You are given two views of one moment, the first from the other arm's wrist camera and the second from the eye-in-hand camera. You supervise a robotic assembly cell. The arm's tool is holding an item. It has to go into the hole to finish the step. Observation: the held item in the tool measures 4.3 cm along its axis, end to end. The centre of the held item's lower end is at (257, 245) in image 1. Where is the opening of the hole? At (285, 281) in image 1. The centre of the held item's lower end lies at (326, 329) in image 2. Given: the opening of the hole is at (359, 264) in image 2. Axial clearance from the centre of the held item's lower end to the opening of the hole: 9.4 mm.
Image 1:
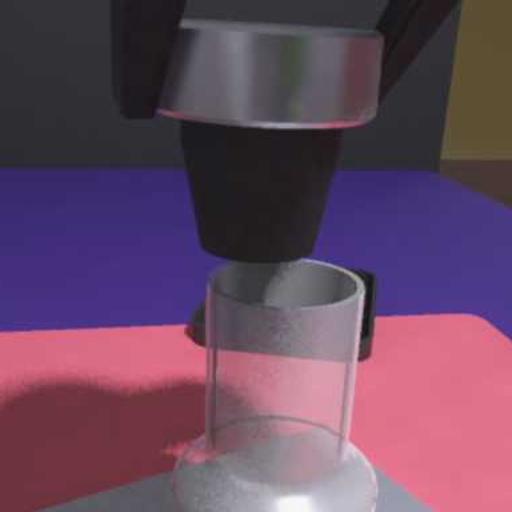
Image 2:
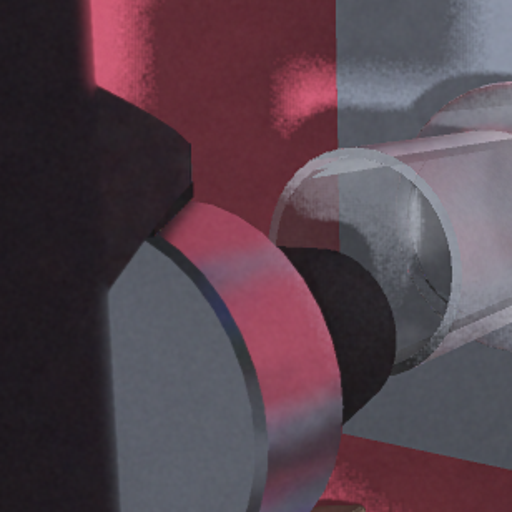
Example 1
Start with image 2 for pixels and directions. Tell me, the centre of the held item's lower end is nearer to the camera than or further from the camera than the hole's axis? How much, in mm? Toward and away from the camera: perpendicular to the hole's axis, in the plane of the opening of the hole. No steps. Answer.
2.7 mm further

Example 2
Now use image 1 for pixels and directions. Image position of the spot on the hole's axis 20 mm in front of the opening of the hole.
(290, 193)

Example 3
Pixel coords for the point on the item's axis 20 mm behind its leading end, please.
(260, 150)

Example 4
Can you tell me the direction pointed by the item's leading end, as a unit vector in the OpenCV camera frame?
[-0.06, 0.90, 0.43]

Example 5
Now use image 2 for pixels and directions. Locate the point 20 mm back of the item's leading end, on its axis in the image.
(240, 361)

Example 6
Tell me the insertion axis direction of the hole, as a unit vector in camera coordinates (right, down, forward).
[0.54, -0.19, 0.82]

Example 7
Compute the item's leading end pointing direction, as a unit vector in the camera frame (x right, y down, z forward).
[0.54, -0.19, 0.82]

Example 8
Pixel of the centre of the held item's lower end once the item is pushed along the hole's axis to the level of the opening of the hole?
(361, 317)

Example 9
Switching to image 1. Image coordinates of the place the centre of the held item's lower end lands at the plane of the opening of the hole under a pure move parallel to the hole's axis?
(255, 286)

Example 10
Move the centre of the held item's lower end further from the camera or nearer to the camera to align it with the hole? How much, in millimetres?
4.8 mm further
